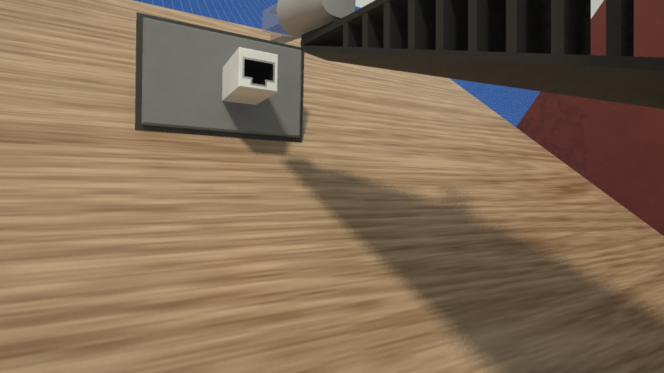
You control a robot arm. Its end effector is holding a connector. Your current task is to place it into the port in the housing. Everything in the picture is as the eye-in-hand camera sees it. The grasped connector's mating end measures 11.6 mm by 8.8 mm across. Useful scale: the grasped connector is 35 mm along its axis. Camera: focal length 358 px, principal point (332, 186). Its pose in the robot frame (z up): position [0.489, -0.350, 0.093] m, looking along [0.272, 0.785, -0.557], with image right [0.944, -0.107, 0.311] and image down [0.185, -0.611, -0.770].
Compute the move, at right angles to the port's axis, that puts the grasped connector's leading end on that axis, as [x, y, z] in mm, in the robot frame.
[2.0, -5.5, -7.5]
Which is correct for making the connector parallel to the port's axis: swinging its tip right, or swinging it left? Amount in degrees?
right, 7 degrees
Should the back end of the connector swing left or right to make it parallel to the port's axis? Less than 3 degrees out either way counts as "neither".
left
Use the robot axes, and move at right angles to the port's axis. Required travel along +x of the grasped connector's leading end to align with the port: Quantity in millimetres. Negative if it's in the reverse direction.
2.0
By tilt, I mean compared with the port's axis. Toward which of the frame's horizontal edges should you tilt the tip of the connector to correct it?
Toward the bottom edge
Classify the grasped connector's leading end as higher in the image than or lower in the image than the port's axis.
higher
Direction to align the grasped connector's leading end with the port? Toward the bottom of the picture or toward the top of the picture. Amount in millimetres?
down, 9.5 mm
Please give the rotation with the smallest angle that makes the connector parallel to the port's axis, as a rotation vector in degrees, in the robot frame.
[-5, -6, -6]
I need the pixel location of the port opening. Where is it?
(259, 70)
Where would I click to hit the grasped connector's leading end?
(277, 25)
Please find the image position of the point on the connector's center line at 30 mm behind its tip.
(327, 3)
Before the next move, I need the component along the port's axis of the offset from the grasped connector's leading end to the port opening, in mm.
22.2 mm
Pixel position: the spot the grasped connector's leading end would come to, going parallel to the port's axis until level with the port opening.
(258, 45)
